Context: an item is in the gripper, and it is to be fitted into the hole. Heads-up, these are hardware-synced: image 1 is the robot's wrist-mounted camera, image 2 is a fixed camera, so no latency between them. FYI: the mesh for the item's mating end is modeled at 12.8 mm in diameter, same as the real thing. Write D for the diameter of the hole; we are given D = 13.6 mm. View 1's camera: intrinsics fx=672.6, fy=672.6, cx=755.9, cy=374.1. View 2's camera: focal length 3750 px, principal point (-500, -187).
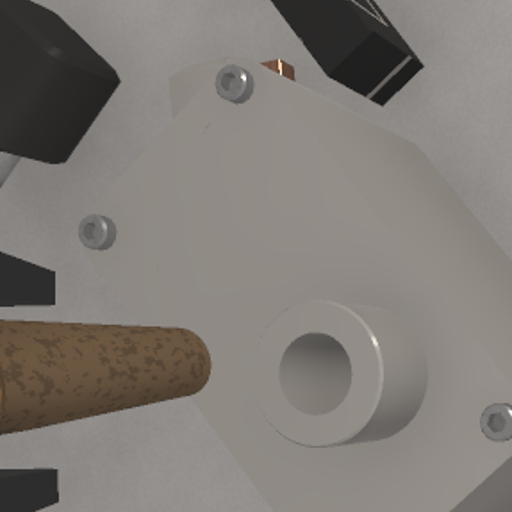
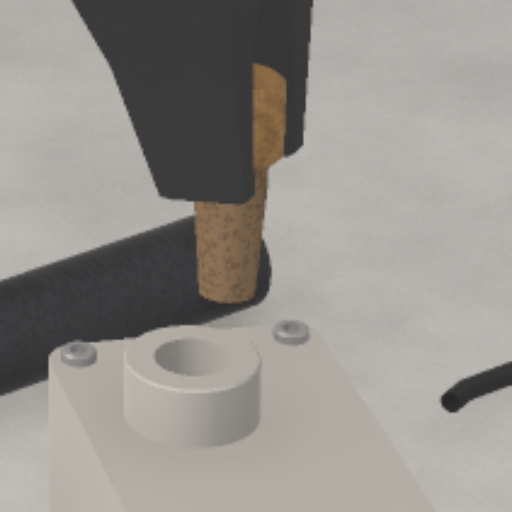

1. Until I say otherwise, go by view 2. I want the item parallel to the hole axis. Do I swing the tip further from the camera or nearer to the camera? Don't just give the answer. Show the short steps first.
If it were straight, the item would be seen about 62° from end-on
It's seen about 68° from end-on
Its rear end leans 68 - 62 = 6° further from the camera, so its tip points nearer to the camera
=> Further
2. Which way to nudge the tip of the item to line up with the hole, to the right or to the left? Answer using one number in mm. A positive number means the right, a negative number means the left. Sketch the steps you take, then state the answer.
Tip at (226, 291), hole at (192, 357)
Gap along the axis ≈ 15.8 mm
Pushed straight in, it lands at (225, 370)
Its miss has a component of 33.3 px to the right
Scale that way ≈ 5.69 px/mm
Offset = 33.3 / 5.69 = 5.9 mm
=> -5.9
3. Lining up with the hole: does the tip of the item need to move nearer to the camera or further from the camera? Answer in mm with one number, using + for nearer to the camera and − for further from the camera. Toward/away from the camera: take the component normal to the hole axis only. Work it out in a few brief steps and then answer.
View 2: tip at (226, 291), hole at (192, 357)
View 1: tip at (180, 362), hole at (315, 373)
Let g be the gap along the axis, d the offset away from view 2's camera, and s the offset to the right in view 2
s ≈ 5.9 mm
In view 2 it looks 11.6 mm out along the axis: 0.87 g + 0.49 d = 11.6
In view 1 it looks -1.7 mm across the axis (down is positive): 0.91 d + 0.41 s = -1.7
Solving: g = 15.9 mm, d = -4.5 mm
=> -4.5
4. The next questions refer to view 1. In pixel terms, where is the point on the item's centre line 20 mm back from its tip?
(7, 376)
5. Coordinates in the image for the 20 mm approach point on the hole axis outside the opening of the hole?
(194, 373)
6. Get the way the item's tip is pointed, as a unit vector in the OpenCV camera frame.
[0.14, -0.10, 0.99]
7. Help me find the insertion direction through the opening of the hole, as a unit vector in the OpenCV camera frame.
[0.16, 0.00, 0.99]
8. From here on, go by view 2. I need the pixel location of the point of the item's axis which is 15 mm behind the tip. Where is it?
(229, 212)
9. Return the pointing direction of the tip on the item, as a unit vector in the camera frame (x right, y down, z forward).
[0.02, 0.96, 0.26]
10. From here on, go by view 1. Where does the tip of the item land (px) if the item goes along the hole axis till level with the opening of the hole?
(276, 363)
